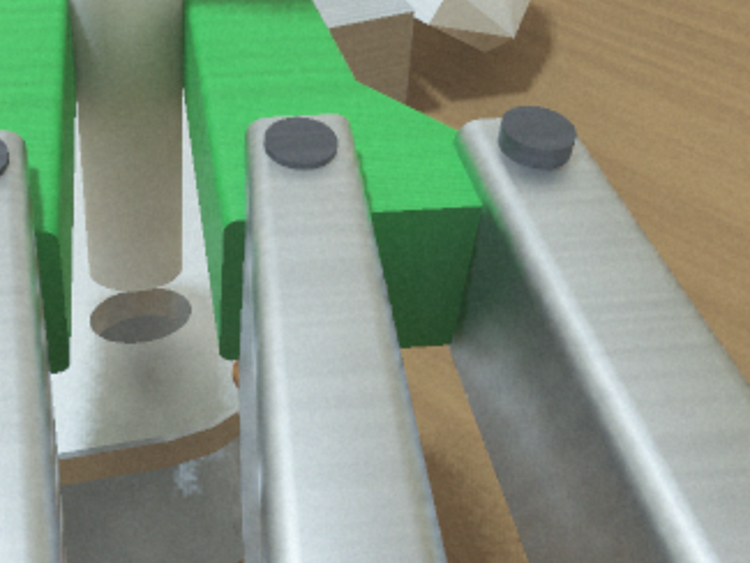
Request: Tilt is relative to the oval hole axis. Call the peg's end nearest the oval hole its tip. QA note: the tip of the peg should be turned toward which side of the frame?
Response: Right
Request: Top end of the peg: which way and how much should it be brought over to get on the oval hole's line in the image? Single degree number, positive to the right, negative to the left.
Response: -3°
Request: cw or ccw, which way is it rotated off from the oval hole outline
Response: cw
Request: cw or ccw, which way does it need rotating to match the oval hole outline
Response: ccw
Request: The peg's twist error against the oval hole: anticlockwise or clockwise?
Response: The twist error is clockwise.
